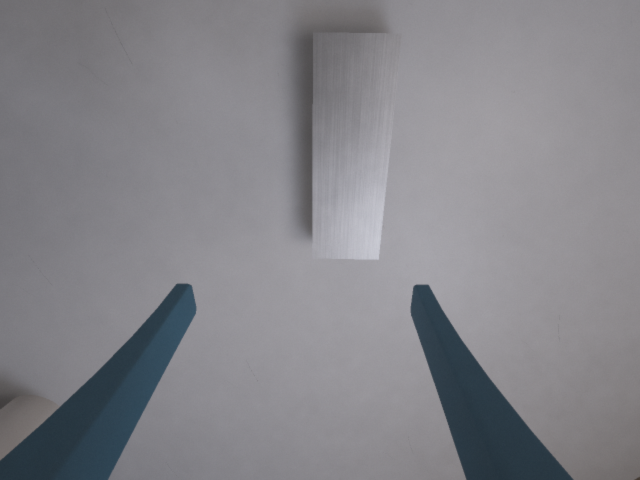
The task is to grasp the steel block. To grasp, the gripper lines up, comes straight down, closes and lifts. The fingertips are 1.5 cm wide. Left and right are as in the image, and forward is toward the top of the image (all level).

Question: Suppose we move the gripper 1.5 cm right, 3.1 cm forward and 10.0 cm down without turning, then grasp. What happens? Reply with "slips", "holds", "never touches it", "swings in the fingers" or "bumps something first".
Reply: holds

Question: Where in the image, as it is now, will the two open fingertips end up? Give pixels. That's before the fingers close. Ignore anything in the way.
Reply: [267, 162] and [406, 161]

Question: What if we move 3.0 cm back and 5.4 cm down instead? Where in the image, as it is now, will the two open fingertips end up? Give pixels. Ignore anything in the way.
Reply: [235, 284] and [384, 284]

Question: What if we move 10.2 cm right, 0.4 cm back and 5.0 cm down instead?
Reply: [417, 250] and [582, 250]

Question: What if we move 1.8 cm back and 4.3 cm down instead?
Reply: [228, 276] and [389, 277]

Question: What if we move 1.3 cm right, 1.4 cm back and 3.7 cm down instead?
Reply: [248, 276] and [416, 276]
